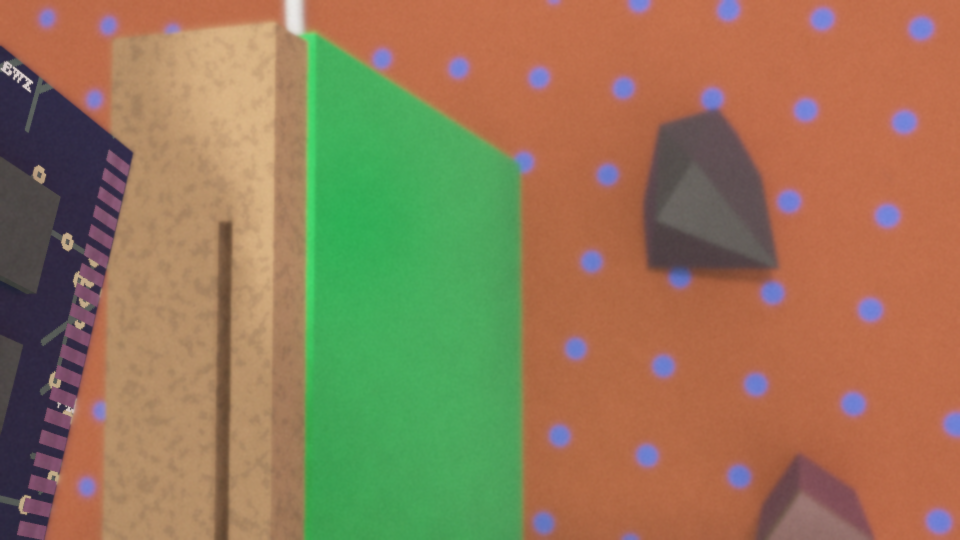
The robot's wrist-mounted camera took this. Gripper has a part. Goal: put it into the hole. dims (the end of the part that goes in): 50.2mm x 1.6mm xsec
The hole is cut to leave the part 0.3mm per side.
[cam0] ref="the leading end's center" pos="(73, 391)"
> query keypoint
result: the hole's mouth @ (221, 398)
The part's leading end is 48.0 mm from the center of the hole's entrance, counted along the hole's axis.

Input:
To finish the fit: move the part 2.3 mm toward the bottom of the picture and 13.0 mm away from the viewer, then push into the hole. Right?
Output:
No. Swing the part's back end 17.2 deg toward the bottom of the picture and 2.2 deg away from the viewer, pivoting on its leading end. Then make that move, and slide it straight in.
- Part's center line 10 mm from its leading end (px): (1, 362)
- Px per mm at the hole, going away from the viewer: 6.2
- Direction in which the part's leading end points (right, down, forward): [0.27, 0.36, 0.89]
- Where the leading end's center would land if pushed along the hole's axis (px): (302, 374)
